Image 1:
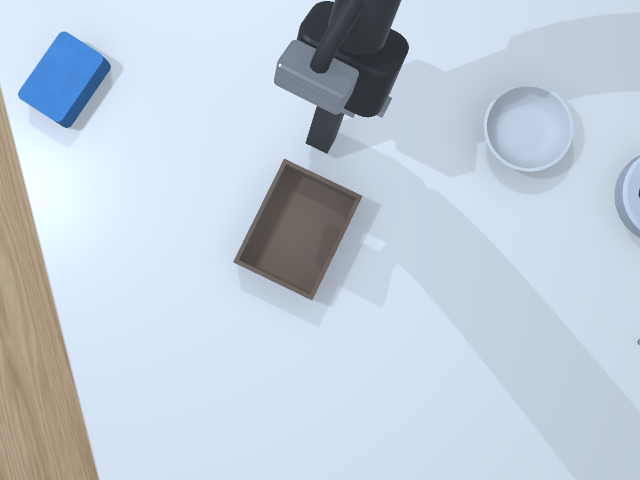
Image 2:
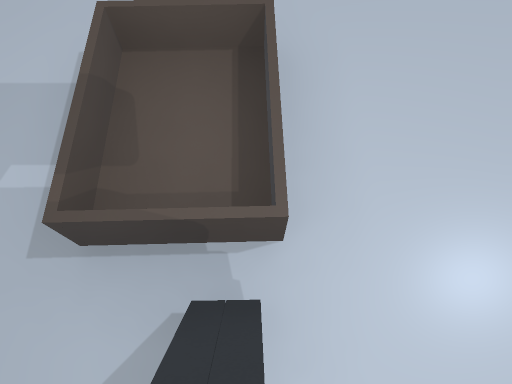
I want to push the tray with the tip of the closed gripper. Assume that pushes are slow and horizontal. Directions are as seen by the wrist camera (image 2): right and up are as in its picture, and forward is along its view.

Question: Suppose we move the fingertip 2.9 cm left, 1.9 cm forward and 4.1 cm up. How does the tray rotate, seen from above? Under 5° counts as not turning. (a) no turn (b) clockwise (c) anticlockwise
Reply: b

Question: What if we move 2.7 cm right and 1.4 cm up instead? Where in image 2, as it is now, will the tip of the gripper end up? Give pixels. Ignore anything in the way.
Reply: [307, 286]

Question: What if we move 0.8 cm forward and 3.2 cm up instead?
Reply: [228, 231]
